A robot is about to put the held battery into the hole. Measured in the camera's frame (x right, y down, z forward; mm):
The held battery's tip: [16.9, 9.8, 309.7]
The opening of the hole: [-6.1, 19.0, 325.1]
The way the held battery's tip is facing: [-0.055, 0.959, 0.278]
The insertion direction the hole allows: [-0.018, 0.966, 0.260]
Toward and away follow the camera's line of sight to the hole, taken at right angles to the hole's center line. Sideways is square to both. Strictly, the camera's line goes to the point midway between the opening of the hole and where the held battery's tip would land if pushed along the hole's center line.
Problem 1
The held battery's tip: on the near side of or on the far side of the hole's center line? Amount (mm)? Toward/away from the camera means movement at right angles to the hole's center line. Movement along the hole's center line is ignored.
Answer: 11.9 mm to the near side
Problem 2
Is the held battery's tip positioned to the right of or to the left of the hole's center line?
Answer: Right
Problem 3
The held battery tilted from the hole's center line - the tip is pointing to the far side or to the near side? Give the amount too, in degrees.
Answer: 1 degree to the far side
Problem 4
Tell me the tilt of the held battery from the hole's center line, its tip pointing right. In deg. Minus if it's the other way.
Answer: -2
